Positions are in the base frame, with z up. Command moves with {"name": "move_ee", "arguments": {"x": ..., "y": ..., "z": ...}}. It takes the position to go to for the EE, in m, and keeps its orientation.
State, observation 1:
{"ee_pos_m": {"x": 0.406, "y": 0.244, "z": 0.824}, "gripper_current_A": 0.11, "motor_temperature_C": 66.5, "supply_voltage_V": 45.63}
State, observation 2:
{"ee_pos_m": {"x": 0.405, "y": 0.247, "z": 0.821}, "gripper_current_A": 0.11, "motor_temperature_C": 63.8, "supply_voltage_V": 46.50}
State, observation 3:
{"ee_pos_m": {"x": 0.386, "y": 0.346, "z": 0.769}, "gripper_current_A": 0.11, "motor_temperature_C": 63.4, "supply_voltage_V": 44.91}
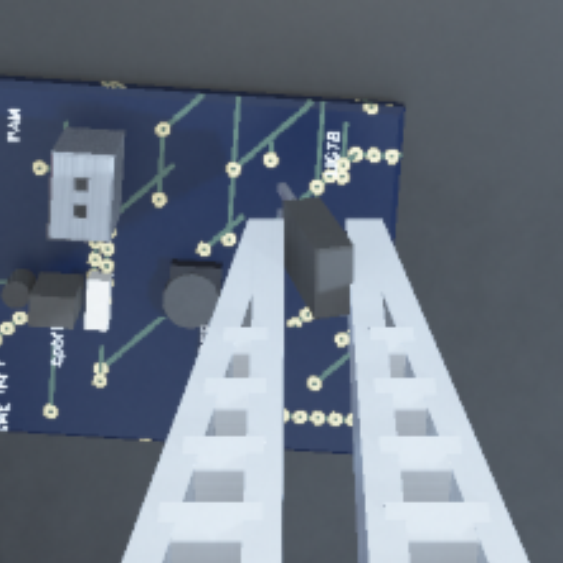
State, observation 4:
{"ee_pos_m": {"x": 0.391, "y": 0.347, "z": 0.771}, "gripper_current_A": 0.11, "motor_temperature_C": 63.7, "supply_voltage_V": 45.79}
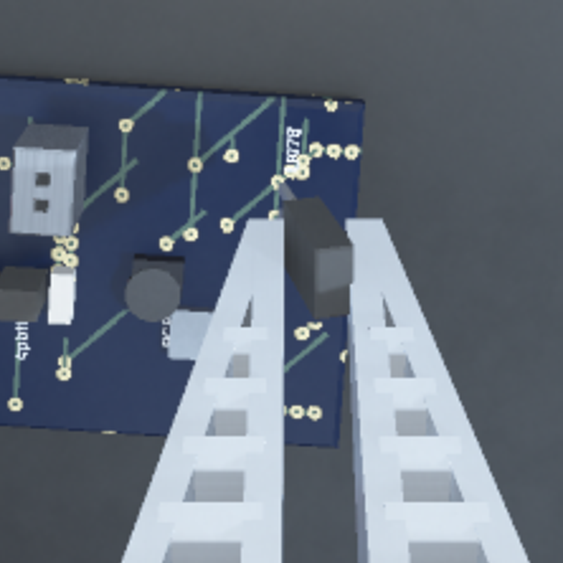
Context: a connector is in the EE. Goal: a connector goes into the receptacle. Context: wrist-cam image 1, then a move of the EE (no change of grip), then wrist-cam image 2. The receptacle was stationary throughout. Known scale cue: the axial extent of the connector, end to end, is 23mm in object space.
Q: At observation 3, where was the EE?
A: {"x": 0.386, "y": 0.346, "z": 0.769}
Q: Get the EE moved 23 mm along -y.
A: {"name": "move_ee", "arguments": {"x": 0.391, "y": 0.324, "z": 0.771}}
